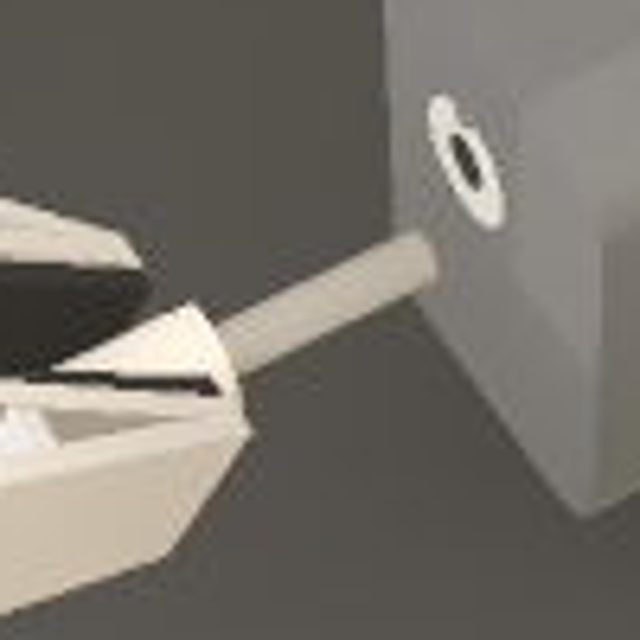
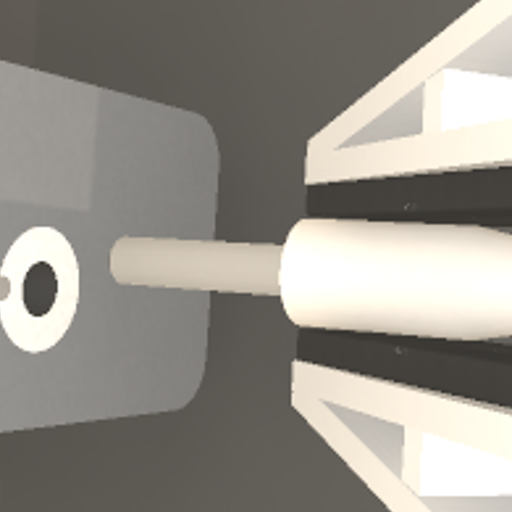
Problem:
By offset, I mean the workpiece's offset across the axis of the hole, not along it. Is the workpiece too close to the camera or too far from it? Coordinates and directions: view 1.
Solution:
Too far

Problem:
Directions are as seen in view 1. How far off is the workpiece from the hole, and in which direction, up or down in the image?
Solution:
5 mm down

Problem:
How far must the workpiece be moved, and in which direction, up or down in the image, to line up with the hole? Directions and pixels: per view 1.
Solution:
5 mm up

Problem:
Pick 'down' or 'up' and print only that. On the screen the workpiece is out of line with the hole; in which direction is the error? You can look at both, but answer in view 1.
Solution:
down
